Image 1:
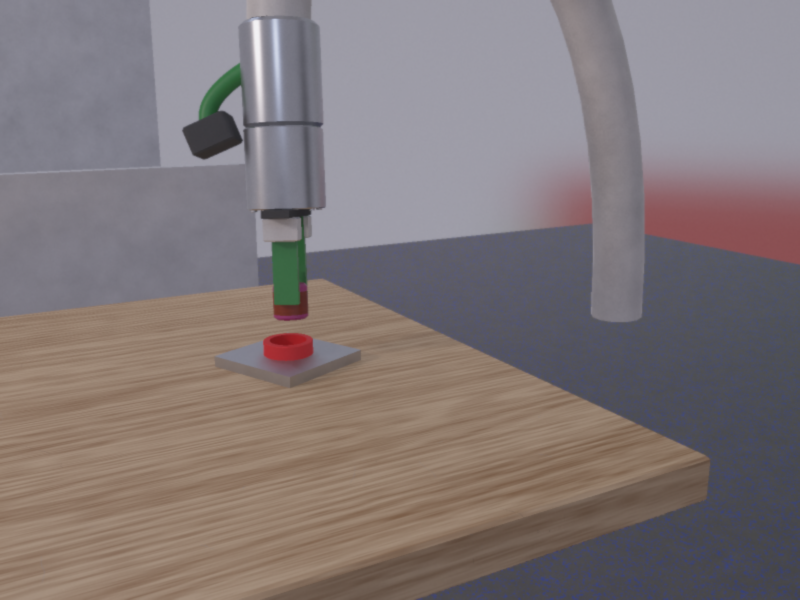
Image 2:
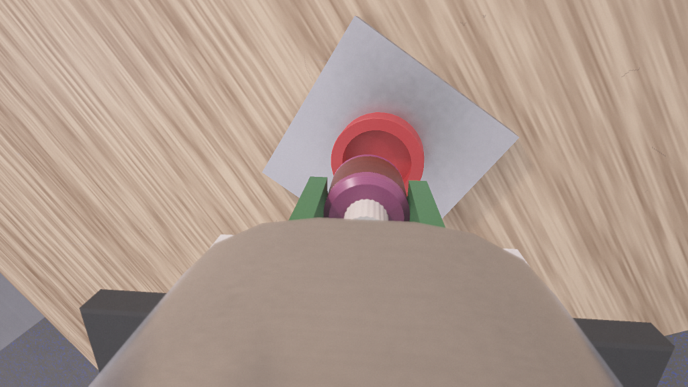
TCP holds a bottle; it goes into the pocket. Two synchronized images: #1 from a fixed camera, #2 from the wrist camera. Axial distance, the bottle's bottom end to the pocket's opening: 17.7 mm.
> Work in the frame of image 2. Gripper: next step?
Tilt the bottle's tail end 6.1 deg to the left and 4.0 deg further from the camera, pivoting on its leading end. Move the bottle 3.5 mm nearer to the camera. Then push it straight in.

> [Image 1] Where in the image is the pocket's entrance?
(288, 339)

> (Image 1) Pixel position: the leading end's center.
(291, 318)

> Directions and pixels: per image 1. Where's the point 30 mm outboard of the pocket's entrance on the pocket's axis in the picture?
(286, 302)

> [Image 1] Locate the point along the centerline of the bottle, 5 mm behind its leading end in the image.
(291, 312)

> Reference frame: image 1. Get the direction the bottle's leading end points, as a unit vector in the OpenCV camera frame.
[0.03, 0.99, 0.13]

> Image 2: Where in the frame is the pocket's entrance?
(376, 164)

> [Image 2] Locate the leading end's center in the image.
(367, 187)

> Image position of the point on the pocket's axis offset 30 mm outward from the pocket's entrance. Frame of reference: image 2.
(366, 192)

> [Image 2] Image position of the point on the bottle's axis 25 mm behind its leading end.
(366, 216)

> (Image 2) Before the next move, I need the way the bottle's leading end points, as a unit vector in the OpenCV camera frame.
[0.07, -0.37, 0.93]

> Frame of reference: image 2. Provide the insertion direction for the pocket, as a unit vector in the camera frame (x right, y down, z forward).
[0.19, -0.40, 0.90]

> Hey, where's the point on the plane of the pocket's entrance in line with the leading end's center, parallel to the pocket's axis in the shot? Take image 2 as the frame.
(373, 171)

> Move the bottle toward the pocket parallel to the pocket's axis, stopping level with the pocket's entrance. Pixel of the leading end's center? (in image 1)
(292, 340)

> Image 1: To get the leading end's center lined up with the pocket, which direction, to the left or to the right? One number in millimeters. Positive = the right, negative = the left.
-3.0

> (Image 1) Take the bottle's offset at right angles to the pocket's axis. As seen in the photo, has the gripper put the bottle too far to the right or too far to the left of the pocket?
It has put it too far to the right.
